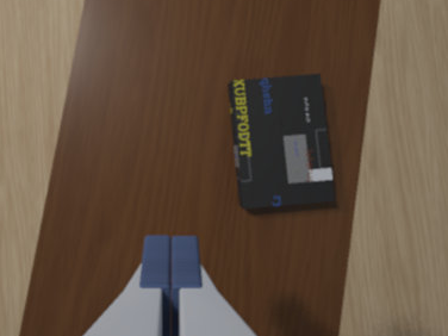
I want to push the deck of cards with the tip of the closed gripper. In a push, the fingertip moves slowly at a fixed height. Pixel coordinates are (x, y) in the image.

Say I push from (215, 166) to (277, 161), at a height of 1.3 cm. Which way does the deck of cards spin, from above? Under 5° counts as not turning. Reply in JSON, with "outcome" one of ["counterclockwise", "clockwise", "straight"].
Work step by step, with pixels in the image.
In the image, it goes mostly right.
The center of mass is at (279, 140).
The push's line passes below the center of mass.
Pushing right, below the center of mass, turns it counterclockwise.
Answer: {"outcome": "counterclockwise"}
